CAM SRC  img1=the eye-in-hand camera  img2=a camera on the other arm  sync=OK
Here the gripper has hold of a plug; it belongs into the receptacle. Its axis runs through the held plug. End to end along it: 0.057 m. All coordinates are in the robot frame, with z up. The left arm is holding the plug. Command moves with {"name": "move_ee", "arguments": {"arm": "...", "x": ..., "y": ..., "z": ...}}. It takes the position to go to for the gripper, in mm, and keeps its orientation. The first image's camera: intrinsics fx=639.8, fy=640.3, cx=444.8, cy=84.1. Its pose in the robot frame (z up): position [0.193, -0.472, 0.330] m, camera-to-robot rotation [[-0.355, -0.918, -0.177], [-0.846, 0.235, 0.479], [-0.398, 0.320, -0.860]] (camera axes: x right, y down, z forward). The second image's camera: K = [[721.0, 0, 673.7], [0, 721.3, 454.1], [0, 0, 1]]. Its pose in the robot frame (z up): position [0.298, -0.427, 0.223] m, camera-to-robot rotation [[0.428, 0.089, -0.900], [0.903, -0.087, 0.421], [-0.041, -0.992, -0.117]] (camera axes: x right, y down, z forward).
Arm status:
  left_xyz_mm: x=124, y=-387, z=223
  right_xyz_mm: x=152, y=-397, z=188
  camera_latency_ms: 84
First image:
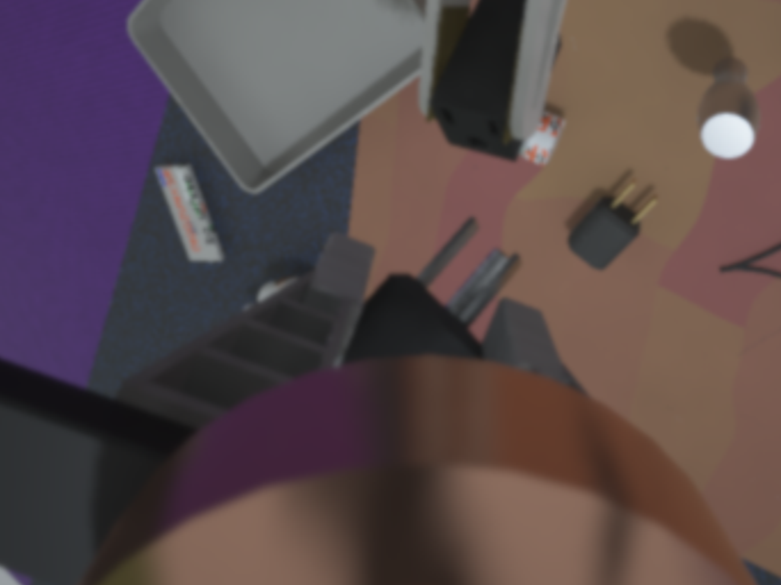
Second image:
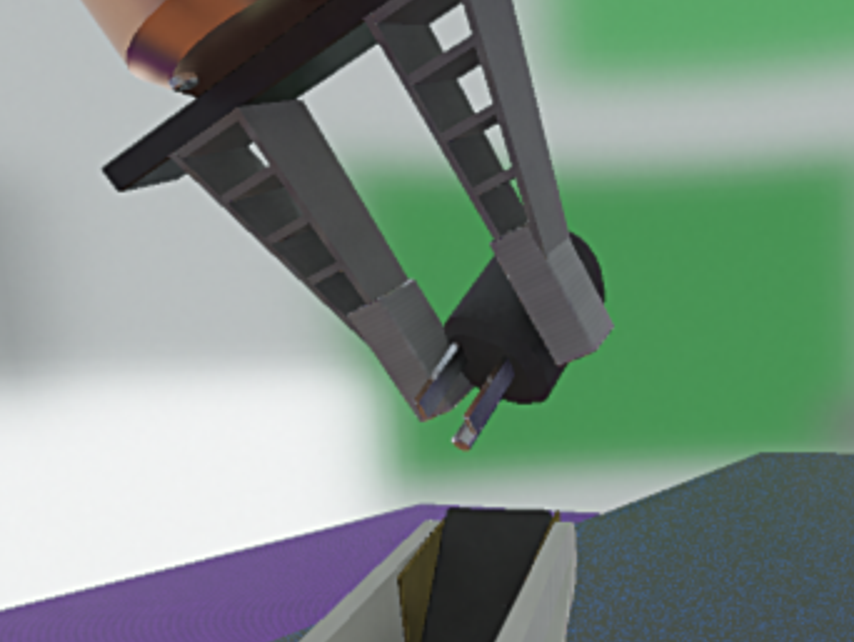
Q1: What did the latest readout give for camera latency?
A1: 84 ms
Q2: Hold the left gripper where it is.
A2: {"name": "move_ee", "arguments": {"arm": "left", "x": 124, "y": -387, "z": 223}}
